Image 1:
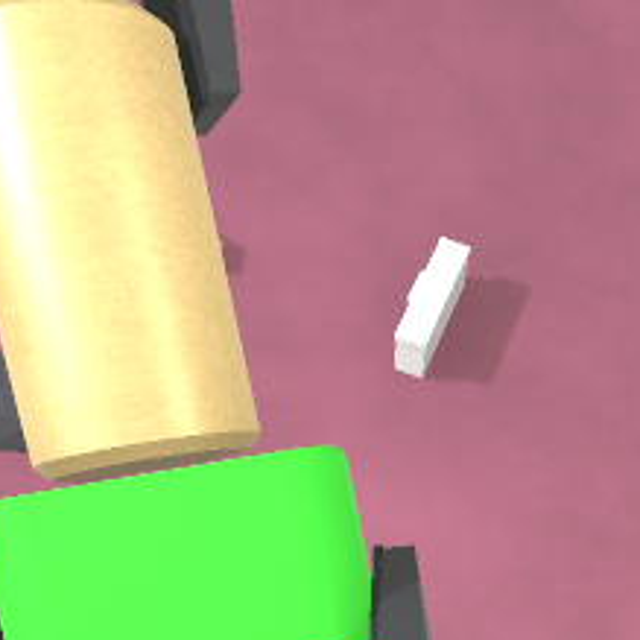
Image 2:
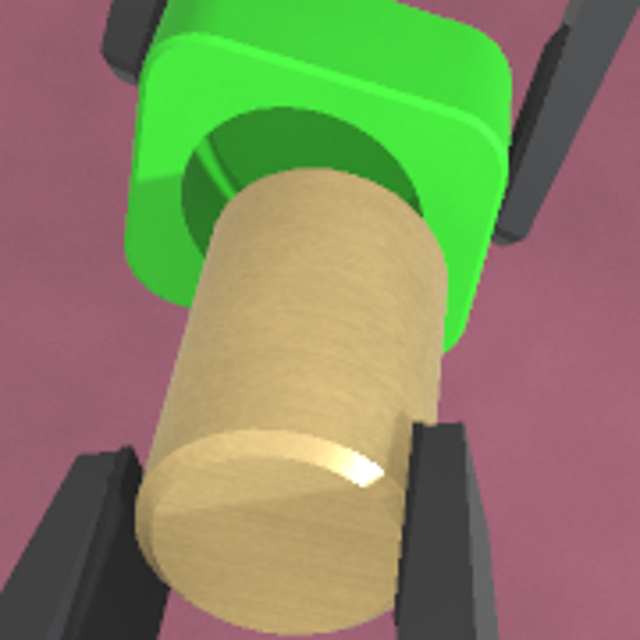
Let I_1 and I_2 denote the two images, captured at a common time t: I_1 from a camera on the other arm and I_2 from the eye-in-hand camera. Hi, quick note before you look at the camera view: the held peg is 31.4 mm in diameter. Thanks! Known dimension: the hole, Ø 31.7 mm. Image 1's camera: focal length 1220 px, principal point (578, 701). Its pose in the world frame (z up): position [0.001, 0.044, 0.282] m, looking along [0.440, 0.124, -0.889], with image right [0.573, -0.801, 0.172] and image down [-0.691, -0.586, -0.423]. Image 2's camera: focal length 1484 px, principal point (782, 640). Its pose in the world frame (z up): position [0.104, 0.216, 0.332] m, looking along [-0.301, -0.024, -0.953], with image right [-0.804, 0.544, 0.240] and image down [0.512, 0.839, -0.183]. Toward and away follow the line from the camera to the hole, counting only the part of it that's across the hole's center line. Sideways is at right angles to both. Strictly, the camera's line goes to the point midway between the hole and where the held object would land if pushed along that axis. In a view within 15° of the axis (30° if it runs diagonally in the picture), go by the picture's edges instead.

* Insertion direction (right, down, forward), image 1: [0.17, 0.97, 0.18]
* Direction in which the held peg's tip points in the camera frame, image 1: [0.17, 0.97, 0.18]

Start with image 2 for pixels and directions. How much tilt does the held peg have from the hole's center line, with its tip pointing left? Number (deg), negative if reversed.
0
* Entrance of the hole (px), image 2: (304, 216)
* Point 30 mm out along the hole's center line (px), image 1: (134, 254)
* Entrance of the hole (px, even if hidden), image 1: (185, 476)
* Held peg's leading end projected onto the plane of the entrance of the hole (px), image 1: (157, 483)
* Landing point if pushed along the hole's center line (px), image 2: (334, 254)
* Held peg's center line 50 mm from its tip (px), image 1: (66, 93)
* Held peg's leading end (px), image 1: (153, 464)
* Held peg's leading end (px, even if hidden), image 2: (332, 264)

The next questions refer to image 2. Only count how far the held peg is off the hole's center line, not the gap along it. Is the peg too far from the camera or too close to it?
Too far from the camera, by 4.6 mm.

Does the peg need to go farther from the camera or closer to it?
Closer to the camera, by 4.6 mm.
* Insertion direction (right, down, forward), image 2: [-0.11, -0.73, 0.68]
